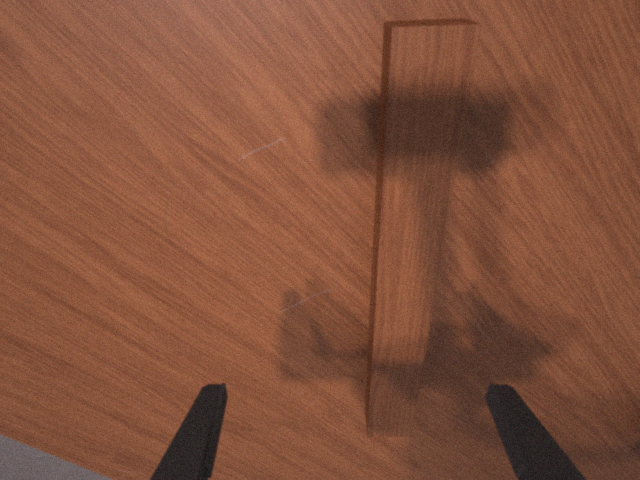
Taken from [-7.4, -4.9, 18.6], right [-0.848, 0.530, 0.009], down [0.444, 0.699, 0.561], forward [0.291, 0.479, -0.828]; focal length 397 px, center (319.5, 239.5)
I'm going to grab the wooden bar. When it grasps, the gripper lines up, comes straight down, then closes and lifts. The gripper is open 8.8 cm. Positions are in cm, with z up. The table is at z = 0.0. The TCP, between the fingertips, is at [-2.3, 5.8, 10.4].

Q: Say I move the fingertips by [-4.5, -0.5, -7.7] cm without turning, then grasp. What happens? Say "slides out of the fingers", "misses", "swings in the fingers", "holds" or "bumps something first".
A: misses
